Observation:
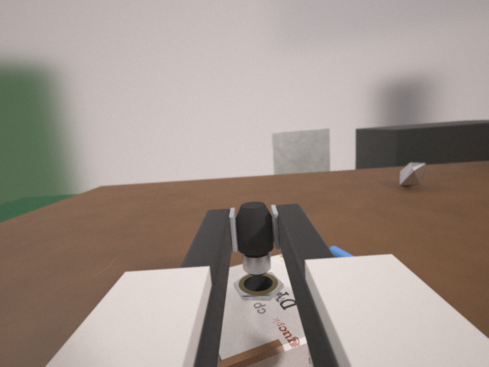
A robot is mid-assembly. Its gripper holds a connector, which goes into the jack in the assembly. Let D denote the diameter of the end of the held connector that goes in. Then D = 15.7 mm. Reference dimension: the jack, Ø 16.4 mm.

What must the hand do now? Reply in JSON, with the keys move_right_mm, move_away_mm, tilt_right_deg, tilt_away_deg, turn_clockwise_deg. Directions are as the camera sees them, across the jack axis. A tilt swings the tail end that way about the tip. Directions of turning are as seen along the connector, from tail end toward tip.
{"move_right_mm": 0.0, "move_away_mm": -0.2, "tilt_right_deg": 0, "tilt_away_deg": 0, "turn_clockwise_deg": 0}
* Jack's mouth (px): (258, 283)
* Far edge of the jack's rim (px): (257, 275)
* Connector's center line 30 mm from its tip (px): (253, 219)
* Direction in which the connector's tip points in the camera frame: [0.07, 0.98, 0.20]
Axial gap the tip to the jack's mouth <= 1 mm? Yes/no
No
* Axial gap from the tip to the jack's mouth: 7.4 mm
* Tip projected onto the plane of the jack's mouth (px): (258, 282)
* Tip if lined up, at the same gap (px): (257, 271)
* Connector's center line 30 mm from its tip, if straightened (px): (253, 219)
